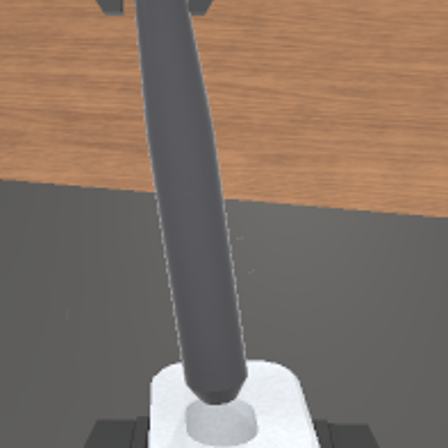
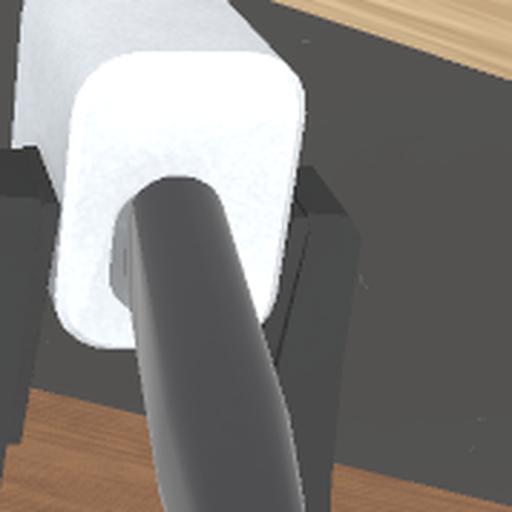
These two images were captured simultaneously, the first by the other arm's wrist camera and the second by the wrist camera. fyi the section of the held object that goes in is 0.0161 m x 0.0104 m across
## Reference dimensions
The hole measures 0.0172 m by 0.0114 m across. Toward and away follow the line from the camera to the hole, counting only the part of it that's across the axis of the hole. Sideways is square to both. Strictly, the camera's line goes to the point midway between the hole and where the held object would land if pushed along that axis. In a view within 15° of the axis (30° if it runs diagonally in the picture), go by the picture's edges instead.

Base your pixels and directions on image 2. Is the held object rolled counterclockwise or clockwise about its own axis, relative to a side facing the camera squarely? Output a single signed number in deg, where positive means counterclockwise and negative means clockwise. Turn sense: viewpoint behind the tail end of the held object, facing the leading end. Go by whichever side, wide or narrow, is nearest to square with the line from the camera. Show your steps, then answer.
Across its leading end, its midline runs from [141, 222] to [197, 226]
Square to the camera, that would run from [141, 230] to [196, 218]
So it's rolled about 18° clockwise
So: -18
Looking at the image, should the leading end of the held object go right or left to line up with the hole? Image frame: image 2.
Left
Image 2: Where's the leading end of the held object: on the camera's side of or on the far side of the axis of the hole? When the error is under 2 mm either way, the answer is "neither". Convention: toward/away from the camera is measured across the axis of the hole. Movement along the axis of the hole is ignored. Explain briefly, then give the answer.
Image 2: leading end at [169, 224], hole at [160, 250]
Image 1: leading end at [218, 391], hole at [221, 420]
Let g be the gap along the axis, d the offset away from image 2's camera, and s the offset to the right in image 2
s ≈ 2.4 mm
In image 2 it looks -2.2 mm out along the axis: 0.5 g + 0.86 d - 0.01 s = -2.2
In image 1 it looks 4.7 mm out along the axis: 0.89 g - 0.38 d + 0.26 s = 4.7
Solving: g = 2.8 mm, d = -4.2 mm
So: Camera's side
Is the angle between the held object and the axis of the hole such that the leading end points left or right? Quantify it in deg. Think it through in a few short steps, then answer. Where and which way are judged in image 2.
Leading end at [169, 224]
50 mm back along its center line: [229, 484]
If it were straight, that would be at [313, 479]
The difference has a component of 75.7 px left
At about 12.09 px/mm, that's 75.7 / 12.09 = 6.3 mm
Its tail end leans asin(6.3 / 50) = 7° that way, so its leading end points right
So: Right, 7°
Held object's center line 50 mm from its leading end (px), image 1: [175, 98]
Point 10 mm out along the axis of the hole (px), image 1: [221, 362]
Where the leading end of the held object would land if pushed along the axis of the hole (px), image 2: [163, 214]
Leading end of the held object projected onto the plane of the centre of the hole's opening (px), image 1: [218, 406]
